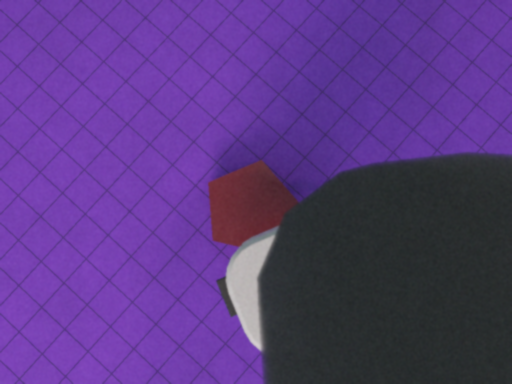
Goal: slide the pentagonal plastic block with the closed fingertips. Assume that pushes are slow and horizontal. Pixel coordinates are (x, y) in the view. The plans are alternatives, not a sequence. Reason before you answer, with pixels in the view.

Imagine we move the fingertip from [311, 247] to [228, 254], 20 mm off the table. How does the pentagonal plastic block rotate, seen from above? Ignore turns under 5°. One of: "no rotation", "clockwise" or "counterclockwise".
Center of mass: [250, 208]
Looking along the push, its line passes 31 mm left of the center of mass.
Pushing on the left turns it clockwise.
Answer: clockwise

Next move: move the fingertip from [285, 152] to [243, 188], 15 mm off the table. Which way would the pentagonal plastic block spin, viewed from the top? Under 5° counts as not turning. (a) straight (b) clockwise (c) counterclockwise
Center of mass: [250, 208]
Looking along the push, its line passes 15 mm right of the center of mass.
Pushing on the right turns it counterclockwise.
Answer: c
